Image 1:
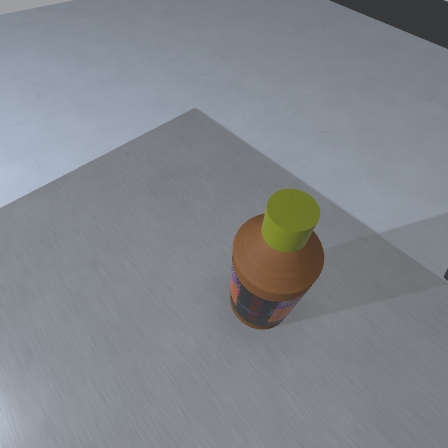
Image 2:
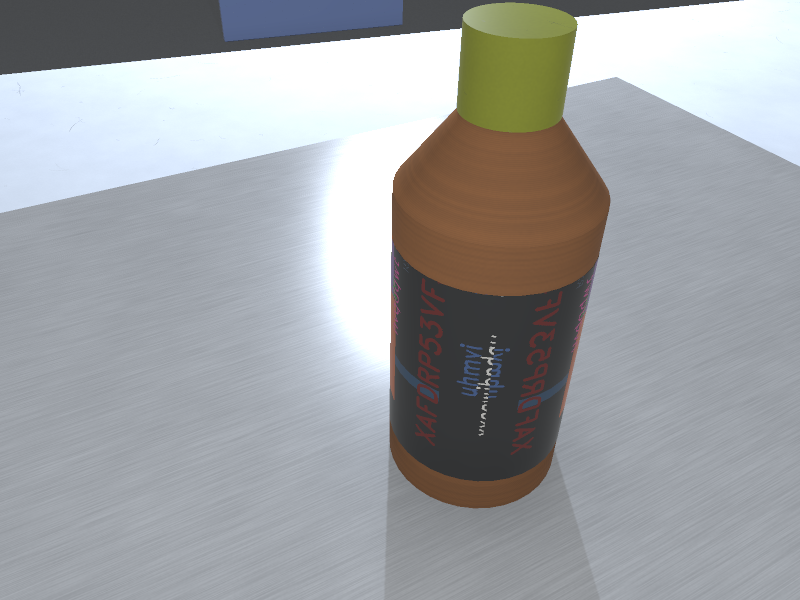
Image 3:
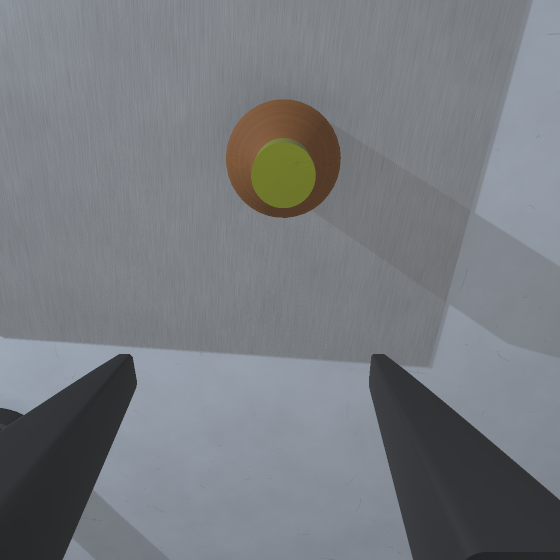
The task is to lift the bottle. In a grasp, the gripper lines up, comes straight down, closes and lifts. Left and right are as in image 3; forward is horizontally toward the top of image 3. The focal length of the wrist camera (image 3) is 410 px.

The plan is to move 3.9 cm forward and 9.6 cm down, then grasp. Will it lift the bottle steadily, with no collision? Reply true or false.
true

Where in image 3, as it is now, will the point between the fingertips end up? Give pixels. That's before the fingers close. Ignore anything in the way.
[263, 187]

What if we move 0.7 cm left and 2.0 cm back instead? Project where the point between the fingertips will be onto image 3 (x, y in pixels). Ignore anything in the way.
[232, 417]

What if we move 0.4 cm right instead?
[263, 369]

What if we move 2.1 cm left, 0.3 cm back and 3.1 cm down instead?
[205, 327]

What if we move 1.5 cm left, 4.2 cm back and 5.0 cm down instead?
[230, 379]
